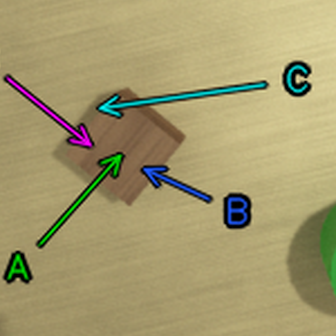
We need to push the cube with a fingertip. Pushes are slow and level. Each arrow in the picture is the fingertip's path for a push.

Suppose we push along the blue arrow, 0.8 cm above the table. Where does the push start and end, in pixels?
From [208, 199] to [145, 169]

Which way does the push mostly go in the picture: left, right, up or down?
left

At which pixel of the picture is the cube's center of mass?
[128, 145]

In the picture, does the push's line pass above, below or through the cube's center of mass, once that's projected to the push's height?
Below it

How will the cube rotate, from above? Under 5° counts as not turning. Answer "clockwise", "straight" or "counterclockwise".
clockwise
